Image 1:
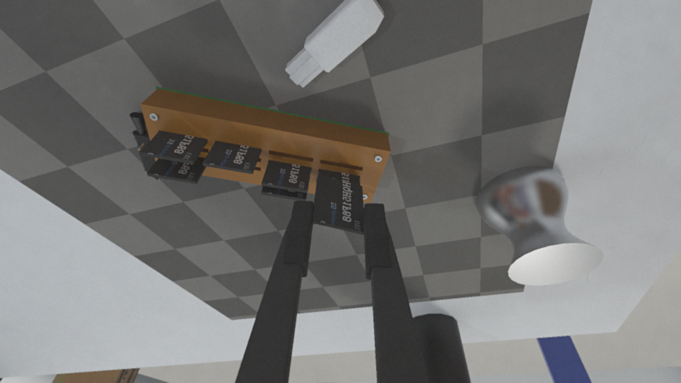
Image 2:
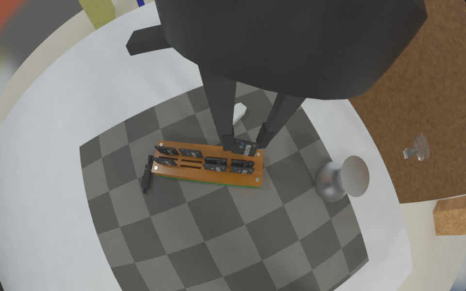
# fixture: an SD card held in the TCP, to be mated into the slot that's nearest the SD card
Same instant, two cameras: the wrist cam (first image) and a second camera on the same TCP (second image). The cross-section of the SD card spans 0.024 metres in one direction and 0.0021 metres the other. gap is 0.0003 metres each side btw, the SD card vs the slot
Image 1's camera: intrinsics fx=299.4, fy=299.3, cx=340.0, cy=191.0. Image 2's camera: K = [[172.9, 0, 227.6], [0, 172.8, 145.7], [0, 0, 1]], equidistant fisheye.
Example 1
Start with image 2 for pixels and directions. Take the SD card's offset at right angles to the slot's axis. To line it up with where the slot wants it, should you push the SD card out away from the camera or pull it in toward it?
Pull in
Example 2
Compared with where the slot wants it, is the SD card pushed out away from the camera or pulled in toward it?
Pushed out
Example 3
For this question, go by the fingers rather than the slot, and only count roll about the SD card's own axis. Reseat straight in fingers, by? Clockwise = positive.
-16°
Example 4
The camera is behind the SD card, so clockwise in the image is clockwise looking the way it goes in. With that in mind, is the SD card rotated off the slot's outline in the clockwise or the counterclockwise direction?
It's rotated off in the clockwise direction.
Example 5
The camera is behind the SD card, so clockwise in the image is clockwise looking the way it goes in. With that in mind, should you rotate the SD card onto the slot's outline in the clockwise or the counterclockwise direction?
Rotate it in the counterclockwise direction.
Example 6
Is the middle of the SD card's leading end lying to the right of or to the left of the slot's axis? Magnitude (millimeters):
left, 1.6 mm
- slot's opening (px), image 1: (341, 165)
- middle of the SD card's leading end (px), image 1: (339, 181)
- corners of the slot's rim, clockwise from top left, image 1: (320, 159), (363, 167), (362, 170), (319, 163)
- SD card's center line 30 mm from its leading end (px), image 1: (338, 224)
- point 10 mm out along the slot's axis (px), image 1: (341, 176)
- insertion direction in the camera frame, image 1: [0.02, -0.68, 0.74]
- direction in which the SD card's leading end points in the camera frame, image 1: [0.02, -0.66, 0.75]
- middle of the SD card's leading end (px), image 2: (242, 154)
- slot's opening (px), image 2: (241, 160)
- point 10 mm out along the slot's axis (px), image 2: (242, 158)
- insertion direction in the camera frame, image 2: [-0.02, 0.36, 0.93]
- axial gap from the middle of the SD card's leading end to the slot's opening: 17.0 mm
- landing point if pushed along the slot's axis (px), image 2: (241, 158)
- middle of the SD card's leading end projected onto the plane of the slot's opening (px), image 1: (340, 161)
